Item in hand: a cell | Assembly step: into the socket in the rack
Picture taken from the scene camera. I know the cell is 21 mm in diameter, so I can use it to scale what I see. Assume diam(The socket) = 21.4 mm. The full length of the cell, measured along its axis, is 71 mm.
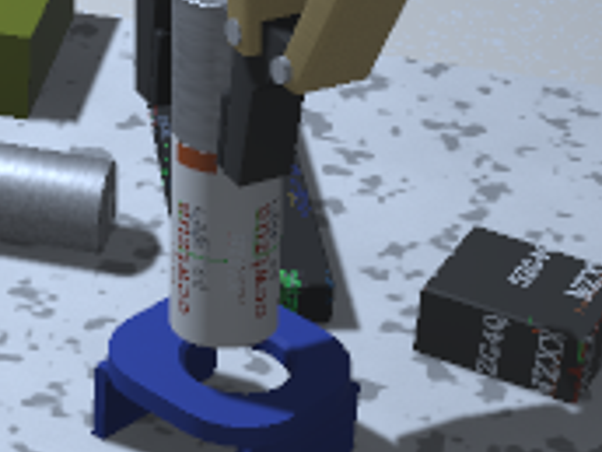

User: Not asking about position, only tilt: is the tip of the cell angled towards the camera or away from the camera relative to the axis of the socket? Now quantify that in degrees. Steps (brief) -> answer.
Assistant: Tip at [224, 323]
50 mm back along its center line: [228, 85]
If it were straight, that would be at [244, 97]
The difference has a component of 12.0 px away from the camera
At about 2.66 px/mm, that's 12.0 / 2.66 = 4.5 mm
Its rear end leans asin(4.5 / 50) = 5° that way, so its tip points towards the camera
Final answer: Towards, 5°
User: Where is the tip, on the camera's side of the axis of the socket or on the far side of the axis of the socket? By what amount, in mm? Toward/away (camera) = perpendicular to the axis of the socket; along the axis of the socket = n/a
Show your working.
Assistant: Tip at [224, 323], socket at [238, 357]
Gap along the axis ≈ 9.0 mm
Pushed straight in, it lands at [220, 361]
Its miss has a component of 5.2 px towards the camera
Scale that way ≈ 2.93 px/mm
Offset = 5.2 / 2.93 = 1.8 mm
Final answer: Camera's side, 1.8 mm
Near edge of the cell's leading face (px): [221, 349]
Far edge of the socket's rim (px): [240, 327]
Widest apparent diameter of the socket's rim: 109 px
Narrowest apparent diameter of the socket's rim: 62 px
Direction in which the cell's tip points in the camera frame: [-0.02, 0.88, 0.48]
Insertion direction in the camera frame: [-0.08, 0.83, 0.55]
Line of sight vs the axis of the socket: 55°
